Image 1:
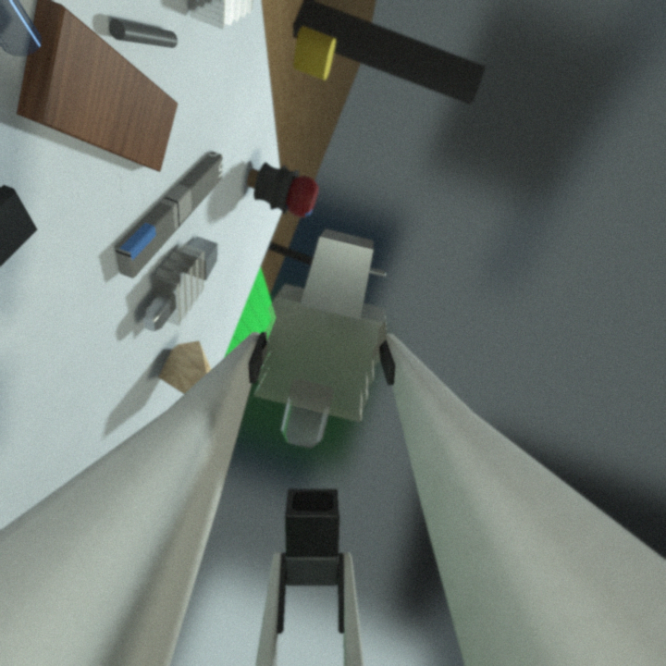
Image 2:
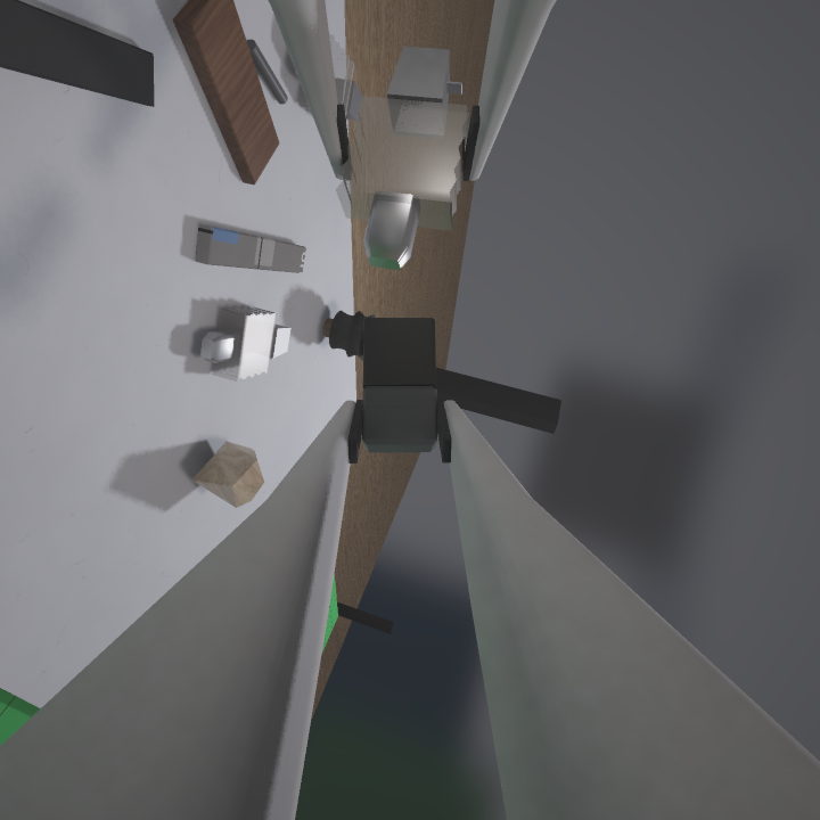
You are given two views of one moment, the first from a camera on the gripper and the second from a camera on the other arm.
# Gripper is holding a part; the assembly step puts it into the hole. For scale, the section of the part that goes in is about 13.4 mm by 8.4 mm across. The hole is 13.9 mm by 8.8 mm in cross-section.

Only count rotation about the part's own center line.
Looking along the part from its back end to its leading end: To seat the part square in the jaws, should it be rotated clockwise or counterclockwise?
counterclockwise
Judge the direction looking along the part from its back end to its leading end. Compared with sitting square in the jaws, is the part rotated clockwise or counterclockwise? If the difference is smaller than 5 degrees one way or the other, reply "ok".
clockwise
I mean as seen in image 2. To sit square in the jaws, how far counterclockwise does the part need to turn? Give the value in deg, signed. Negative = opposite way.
-6.5
